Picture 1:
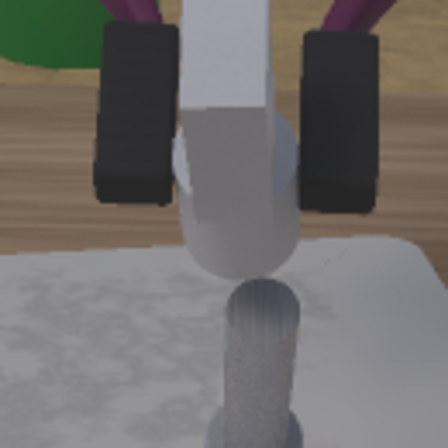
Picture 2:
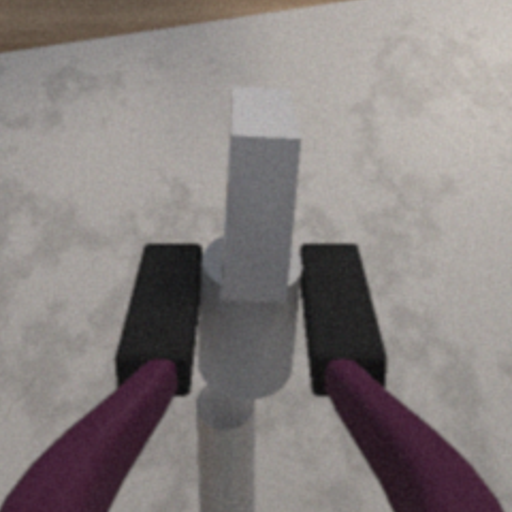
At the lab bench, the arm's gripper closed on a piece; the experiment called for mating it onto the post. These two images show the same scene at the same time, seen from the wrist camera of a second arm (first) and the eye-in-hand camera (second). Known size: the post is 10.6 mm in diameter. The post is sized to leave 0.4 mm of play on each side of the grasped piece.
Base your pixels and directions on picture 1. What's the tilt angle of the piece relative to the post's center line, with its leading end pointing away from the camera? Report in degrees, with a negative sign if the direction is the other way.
3
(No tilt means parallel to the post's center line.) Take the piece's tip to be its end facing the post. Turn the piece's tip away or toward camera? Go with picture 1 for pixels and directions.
toward
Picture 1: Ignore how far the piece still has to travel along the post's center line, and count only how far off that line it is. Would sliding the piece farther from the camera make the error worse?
Yes
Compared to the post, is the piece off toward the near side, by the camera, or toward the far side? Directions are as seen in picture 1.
Toward the far side, 5 mm.
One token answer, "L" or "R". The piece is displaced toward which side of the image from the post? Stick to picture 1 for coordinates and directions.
L
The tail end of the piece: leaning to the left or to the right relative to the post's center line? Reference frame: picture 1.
Left
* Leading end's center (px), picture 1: (241, 228)
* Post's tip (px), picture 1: (263, 310)
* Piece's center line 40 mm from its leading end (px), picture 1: (226, 54)
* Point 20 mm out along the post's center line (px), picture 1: (268, 234)
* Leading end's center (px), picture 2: (244, 361)
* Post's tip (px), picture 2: (225, 402)
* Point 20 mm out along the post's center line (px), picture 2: (224, 309)
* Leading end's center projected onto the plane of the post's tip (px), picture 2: (244, 426)
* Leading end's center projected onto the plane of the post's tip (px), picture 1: (239, 280)
